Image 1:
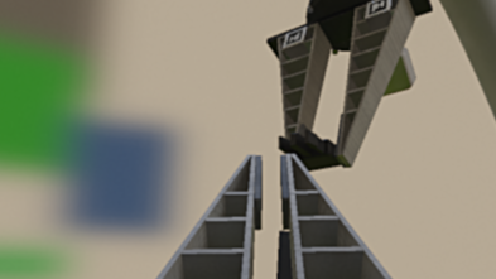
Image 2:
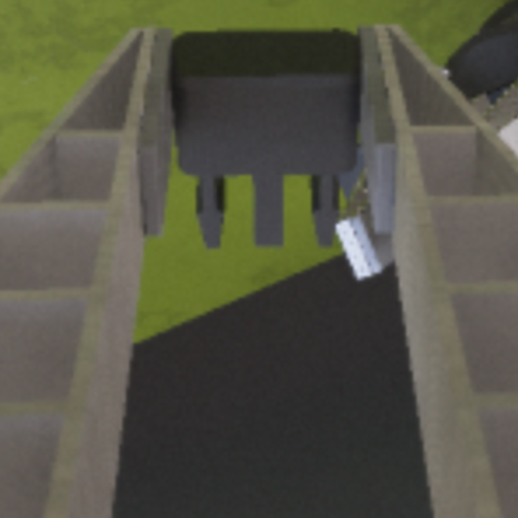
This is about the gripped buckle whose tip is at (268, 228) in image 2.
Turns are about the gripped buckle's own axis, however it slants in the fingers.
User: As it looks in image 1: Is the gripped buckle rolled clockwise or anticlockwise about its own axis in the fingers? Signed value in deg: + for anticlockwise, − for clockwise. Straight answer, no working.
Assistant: 0

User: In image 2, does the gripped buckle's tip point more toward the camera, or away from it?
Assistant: away

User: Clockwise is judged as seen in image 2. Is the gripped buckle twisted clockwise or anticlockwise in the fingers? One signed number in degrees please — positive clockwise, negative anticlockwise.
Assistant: 0
